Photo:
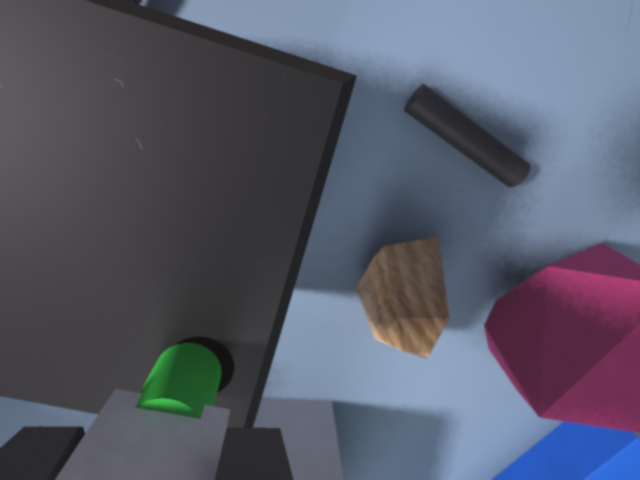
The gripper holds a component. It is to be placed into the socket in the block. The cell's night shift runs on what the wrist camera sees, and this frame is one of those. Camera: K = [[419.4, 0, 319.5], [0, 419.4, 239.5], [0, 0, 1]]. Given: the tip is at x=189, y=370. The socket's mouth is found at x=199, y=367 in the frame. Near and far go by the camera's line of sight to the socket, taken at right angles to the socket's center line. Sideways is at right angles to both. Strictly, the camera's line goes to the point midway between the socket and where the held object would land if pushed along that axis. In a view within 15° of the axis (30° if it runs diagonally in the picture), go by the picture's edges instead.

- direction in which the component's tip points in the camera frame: [-0.08, -0.25, 0.96]
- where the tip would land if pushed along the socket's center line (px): x=190, y=367
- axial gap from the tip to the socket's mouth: 0.9 mm
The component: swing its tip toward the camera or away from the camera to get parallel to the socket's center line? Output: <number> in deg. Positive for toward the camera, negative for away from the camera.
1
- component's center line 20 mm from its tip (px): x=153, y=459
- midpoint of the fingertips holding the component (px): x=159, y=443
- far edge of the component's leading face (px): x=179, y=395
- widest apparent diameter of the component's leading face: 62 px
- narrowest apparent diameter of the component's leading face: 54 px
